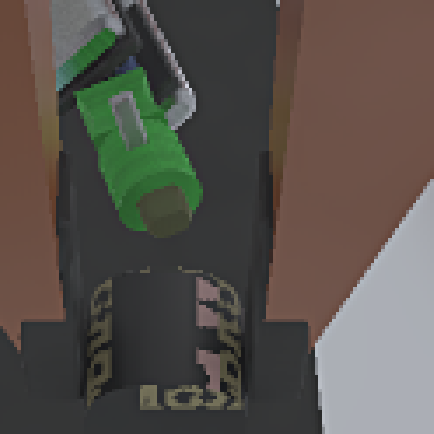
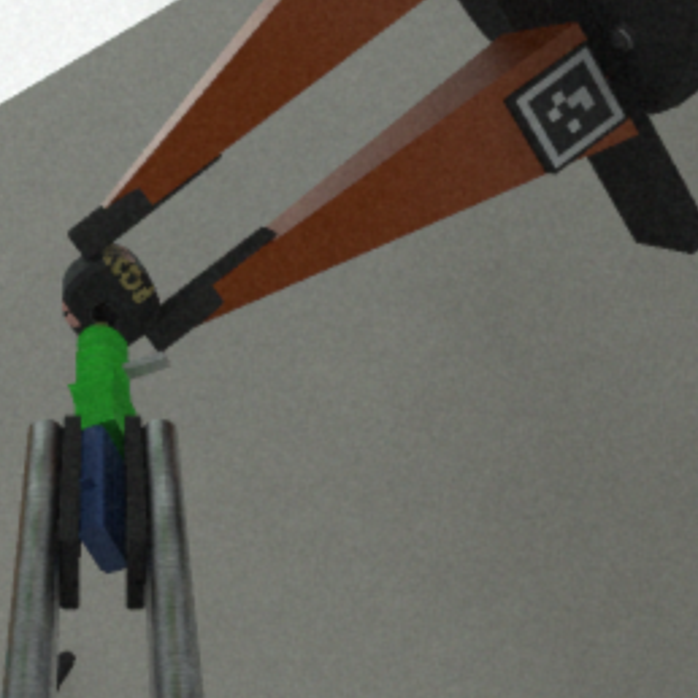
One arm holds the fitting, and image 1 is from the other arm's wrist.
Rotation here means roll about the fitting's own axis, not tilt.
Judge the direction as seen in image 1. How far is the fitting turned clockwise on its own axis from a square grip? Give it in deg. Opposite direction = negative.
+23
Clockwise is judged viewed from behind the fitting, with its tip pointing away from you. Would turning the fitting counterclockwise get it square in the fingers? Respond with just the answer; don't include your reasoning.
no
